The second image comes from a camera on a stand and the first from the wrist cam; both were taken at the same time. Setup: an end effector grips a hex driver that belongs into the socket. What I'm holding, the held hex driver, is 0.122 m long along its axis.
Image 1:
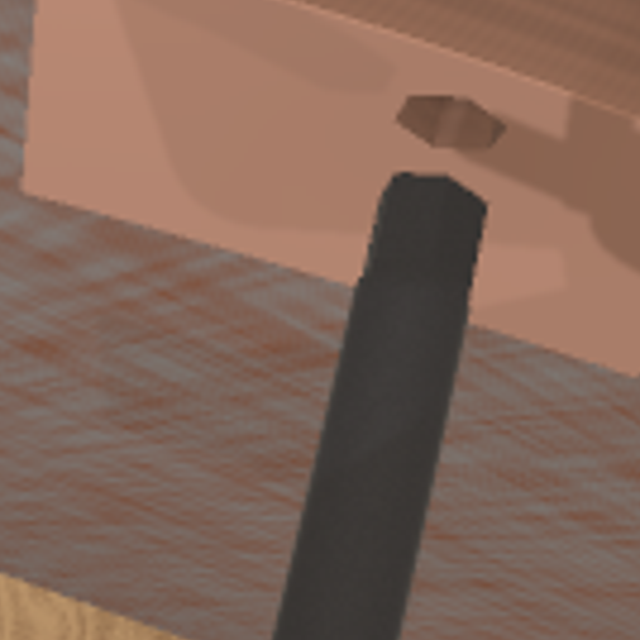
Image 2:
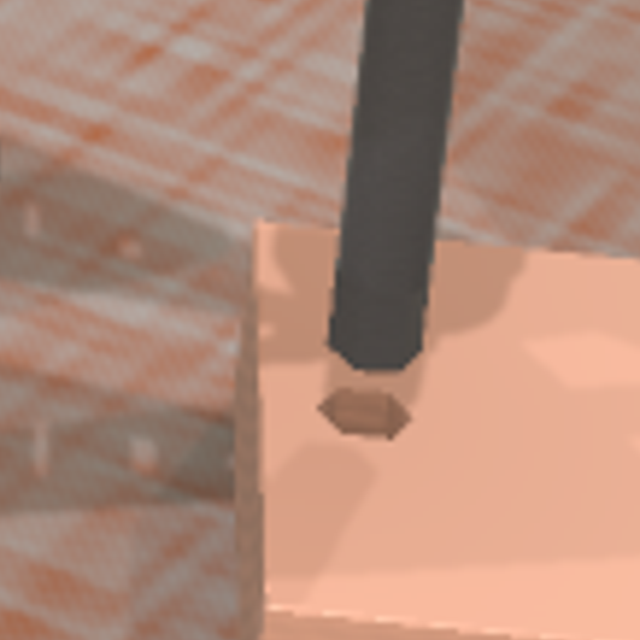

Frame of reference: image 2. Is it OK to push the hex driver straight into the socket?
No. Roll the hex driver 2° clockwise, as seen from its back end. Then slide it straight in.

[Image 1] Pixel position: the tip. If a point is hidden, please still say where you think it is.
(434, 195)

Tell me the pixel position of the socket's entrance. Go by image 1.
(450, 123)

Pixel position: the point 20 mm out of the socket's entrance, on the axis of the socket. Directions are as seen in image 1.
(406, 327)

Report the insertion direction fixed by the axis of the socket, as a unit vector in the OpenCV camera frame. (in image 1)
[0.24, -0.96, 0.17]

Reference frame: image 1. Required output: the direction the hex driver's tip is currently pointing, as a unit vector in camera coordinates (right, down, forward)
[0.24, -0.95, 0.18]

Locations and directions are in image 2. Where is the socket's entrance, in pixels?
(365, 413)

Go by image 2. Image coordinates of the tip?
(373, 353)

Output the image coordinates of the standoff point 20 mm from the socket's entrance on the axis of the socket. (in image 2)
(387, 249)

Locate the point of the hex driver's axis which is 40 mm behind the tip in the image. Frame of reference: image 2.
(413, 17)

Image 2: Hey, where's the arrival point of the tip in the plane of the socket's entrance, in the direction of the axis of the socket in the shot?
(365, 413)

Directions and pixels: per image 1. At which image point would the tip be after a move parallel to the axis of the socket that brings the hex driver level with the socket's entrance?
(449, 123)

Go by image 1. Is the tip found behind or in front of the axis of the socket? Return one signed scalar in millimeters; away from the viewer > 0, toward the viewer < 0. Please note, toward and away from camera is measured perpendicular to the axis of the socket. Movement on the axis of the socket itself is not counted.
0.0
